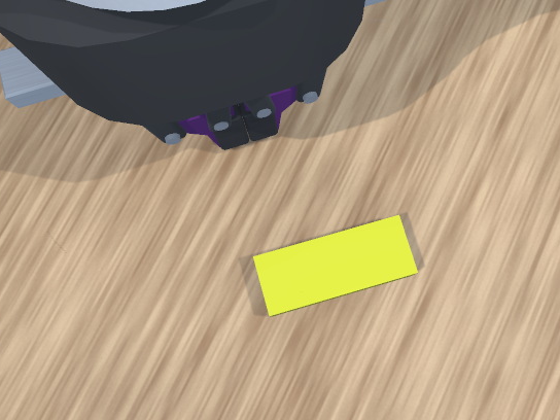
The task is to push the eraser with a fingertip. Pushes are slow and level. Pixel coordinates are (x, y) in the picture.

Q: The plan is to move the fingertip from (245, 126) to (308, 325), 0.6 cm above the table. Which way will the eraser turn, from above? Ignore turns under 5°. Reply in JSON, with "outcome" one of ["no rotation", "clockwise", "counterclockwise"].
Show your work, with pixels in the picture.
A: In the picture, it goes mostly down.
The center of mass is at (334, 266).
The push's line passes left of the center of mass.
Pushing down, left of the center of mass, turns it counterclockwise.
Answer: {"outcome": "counterclockwise"}
